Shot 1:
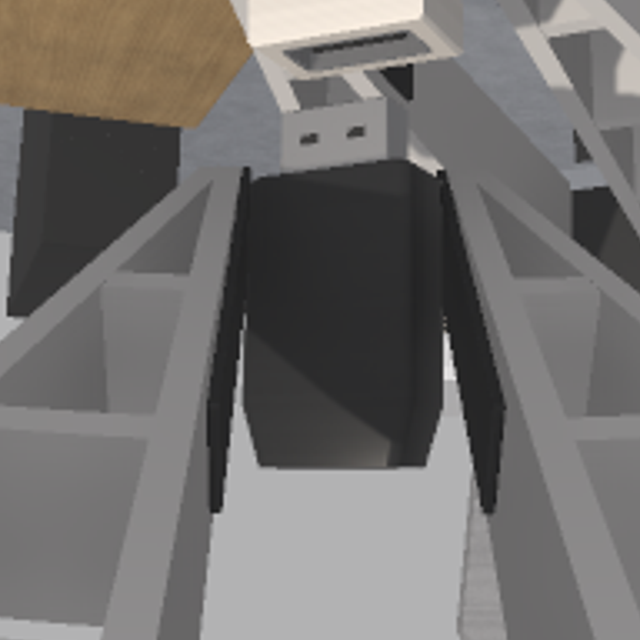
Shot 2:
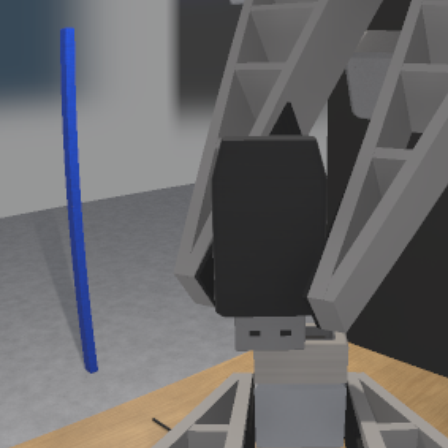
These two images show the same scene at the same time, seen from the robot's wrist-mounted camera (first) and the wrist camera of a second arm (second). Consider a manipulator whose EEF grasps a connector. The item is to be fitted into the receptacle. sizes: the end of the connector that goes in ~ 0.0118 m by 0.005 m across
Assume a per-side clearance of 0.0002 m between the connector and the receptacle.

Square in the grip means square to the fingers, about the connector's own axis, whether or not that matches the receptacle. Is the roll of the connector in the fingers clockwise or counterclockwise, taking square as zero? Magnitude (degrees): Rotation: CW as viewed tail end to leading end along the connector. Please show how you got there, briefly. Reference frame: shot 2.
Across its leading end, its midline runs from (235, 345) to (303, 344)
Square in the fingers, that would run from (240, 338) to (300, 351)
So it's rolled about 29° counterclockwise
So: 29 degrees counterclockwise
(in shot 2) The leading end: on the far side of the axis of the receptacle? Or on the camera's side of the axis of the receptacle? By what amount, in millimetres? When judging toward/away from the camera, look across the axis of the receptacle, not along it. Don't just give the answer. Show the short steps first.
Shot 2: leading end at (269, 344), receptacle at (300, 333)
Shot 1: leading end at (344, 110), receptacle at (356, 51)
Let g be the gap along the axis, d the offset away from shot 2's camera, and s the offset to the right in shot 2
s ≈ -5.5 mm
In shot 2 it looks -2.1 mm out along the axis: 0.91 g + 0.42 d + 0.01 s = -2.1
In shot 1 it looks 5.9 mm out along the axis: 0.93 g - 0.33 d - 0.15 s = 5.9
Solving: g = 2.1 mm, d = -9.4 mm
So: 9.4 mm to the camera's side
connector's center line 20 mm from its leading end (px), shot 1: (343, 308)
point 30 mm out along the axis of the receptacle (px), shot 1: (355, 378)
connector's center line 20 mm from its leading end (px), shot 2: (269, 232)
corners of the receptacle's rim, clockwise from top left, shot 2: (268, 327), (331, 327), (333, 339), (268, 339)
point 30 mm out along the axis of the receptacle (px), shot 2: (301, 174)
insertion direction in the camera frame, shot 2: [0.00, 0.96, 0.27]
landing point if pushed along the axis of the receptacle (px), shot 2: (269, 355)
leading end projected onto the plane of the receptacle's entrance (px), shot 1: (344, 91)
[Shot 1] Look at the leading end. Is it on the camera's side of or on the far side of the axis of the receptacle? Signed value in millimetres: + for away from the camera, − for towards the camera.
10.9
